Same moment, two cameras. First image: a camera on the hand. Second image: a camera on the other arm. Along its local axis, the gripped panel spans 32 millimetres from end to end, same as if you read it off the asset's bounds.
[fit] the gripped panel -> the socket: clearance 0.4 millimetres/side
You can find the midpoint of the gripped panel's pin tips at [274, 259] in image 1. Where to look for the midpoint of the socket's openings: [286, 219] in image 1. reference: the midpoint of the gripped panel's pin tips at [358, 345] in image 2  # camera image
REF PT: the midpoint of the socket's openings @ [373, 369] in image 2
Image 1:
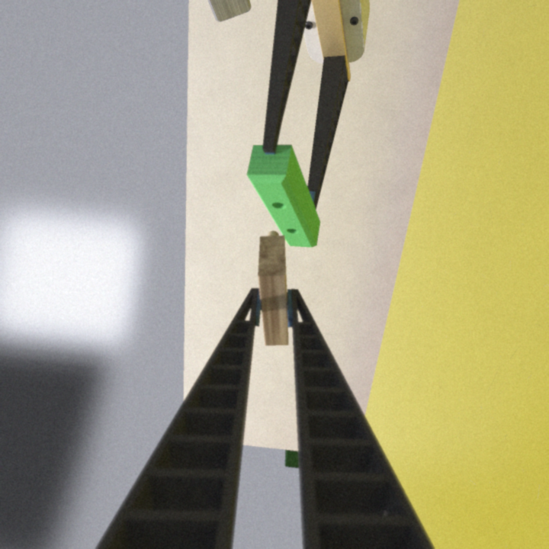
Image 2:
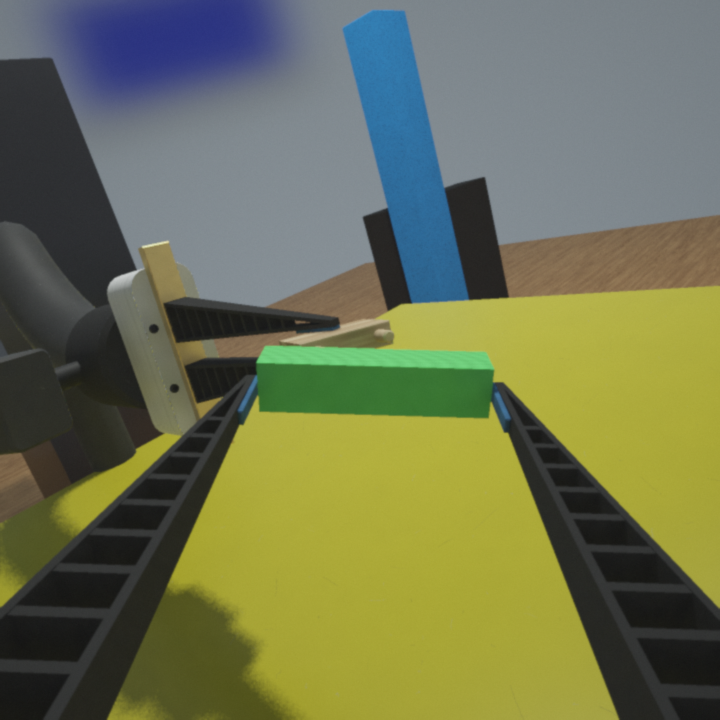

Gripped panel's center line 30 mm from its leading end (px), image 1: [274, 309]
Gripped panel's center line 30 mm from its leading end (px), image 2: [326, 341]
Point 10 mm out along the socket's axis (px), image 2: [373, 358]
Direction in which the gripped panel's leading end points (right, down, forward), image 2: [0.45, 0.07, -0.89]
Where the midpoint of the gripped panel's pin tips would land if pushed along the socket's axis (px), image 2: [356, 369]
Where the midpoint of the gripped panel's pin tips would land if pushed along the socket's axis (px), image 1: [283, 213]
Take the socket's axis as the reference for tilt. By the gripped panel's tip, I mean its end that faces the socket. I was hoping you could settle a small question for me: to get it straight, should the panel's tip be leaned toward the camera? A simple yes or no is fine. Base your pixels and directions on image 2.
No
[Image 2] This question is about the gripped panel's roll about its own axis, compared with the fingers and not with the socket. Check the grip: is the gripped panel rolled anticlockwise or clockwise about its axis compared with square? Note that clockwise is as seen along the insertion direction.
Anticlockwise
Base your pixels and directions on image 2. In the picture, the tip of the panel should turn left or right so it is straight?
left
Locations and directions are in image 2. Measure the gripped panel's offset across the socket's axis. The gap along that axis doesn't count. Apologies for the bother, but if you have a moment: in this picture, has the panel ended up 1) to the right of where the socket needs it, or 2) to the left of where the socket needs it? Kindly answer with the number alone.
2
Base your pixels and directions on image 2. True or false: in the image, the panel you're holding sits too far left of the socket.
True
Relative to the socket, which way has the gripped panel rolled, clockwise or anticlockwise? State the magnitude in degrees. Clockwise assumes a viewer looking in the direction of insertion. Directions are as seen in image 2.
Clockwise, 10°
